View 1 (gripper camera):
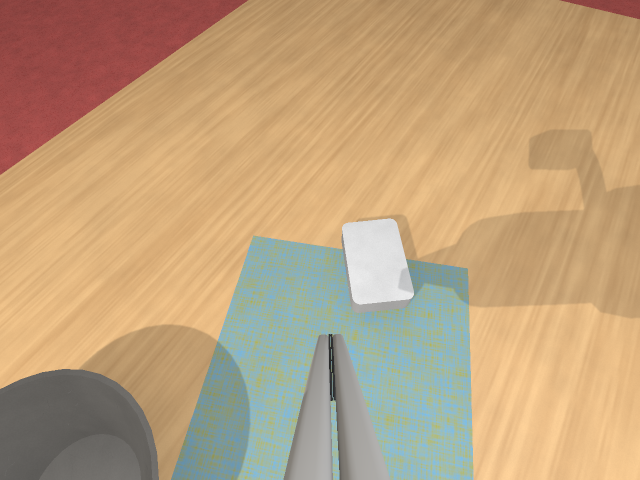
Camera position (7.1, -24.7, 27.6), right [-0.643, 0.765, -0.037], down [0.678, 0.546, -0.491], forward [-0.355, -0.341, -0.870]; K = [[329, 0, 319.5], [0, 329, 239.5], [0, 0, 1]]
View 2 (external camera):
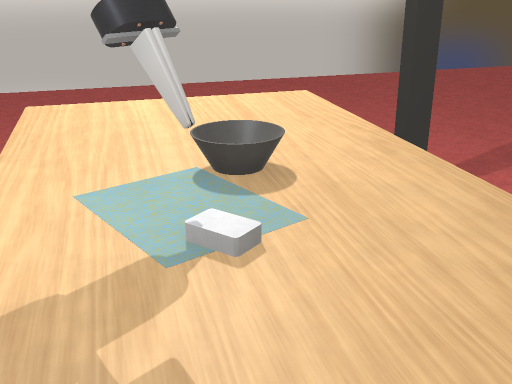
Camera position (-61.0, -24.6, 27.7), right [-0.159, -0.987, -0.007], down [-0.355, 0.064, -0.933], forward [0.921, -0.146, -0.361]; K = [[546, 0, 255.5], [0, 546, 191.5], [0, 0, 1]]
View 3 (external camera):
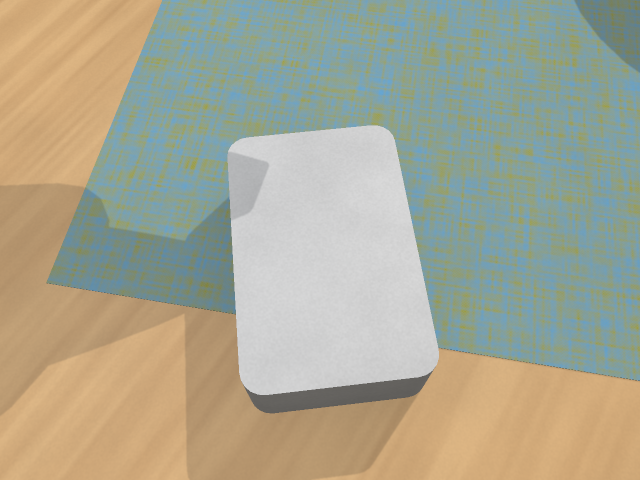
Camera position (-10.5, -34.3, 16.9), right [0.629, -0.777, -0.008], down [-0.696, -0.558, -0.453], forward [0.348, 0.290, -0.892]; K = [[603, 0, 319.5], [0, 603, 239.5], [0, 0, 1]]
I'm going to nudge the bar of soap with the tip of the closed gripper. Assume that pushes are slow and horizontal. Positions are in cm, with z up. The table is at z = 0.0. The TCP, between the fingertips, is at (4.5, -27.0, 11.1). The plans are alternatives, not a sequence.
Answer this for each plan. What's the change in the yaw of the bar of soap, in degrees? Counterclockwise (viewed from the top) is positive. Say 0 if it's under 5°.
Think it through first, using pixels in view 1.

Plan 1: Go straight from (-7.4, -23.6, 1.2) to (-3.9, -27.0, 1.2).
Center of mass: (374, 264)
Path: (451, 284) to (394, 290)
Looking along the push, its line passes 2.6 cm left of the center of mass.
Pushing on the left turns it clockwise.
Answer: -18

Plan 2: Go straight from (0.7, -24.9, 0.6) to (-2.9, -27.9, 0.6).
Center of mass: (374, 264)
Path: (383, 352) to (377, 295)
Looking along the push, its line passes 0.1 cm right of the center of mass.
That leaves almost no lever to turn it.
Answer: 0

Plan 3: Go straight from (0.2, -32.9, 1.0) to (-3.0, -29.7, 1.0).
Center of mass: (374, 264)
Path: (310, 285) to (362, 280)
Looking along the push, its line passes 1.3 cm right of the center of mass.
Pushing on the right turns it counterclockwise.
Answer: 14

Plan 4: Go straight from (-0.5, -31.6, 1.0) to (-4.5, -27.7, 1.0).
Center of mass: (374, 264)
Path: (327, 288) to (391, 281)
Looking along the push, its line passes 1.8 cm right of the center of mass.
Pushing on the right turns it counterclockwise.
Answer: 42

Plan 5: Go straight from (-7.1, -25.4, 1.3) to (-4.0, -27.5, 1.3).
Center of mass: (374, 264)
Path: (431, 274) to (390, 285)
Looking along the push, its line passes 2.4 cm left of the center of mass.
Pushing on the left turns it clockwise.
Answer: -23

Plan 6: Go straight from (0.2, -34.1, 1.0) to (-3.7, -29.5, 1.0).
Center of mass: (374, 264)
Path: (299, 276) to (368, 276)
Looking along the push, its line passes 1.1 cm right of the center of mass.
Pushing on the right turns it counterclockwise.
Answer: 18
